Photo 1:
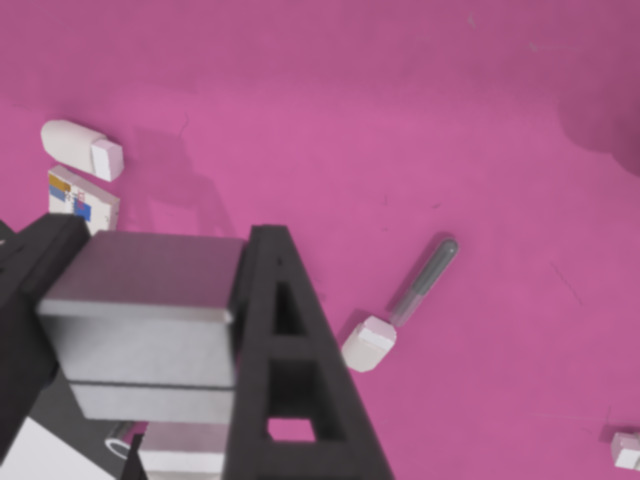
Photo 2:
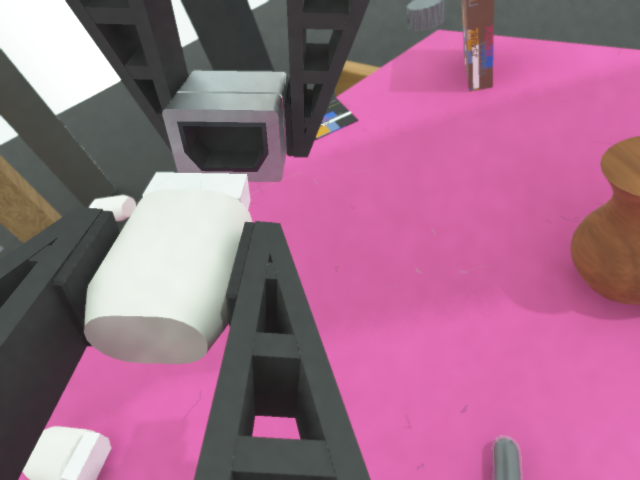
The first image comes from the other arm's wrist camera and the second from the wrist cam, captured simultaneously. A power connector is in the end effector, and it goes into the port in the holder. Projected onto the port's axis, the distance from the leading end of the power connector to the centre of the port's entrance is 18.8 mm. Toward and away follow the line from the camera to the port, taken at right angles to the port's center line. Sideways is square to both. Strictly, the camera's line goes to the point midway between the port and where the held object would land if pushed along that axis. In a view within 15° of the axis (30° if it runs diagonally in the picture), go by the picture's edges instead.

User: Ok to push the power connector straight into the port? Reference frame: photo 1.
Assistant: Yes. It's lined up and straight, so guide it straight in.
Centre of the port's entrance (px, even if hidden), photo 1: (177, 372)
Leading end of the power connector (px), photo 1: (189, 428)
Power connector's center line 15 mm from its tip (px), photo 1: (196, 463)
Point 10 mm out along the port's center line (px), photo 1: (184, 404)
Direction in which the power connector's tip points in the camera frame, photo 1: [0.08, -0.81, -0.58]
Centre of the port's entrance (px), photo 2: (225, 147)
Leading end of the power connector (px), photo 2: (206, 194)
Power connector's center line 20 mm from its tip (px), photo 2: (177, 265)
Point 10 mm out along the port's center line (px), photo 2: (216, 170)
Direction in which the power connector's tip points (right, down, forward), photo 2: [0.03, -0.66, 0.75]
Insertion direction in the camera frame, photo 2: [0.02, -0.66, 0.75]
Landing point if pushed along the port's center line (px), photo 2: (225, 148)
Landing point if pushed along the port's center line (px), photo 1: (177, 372)
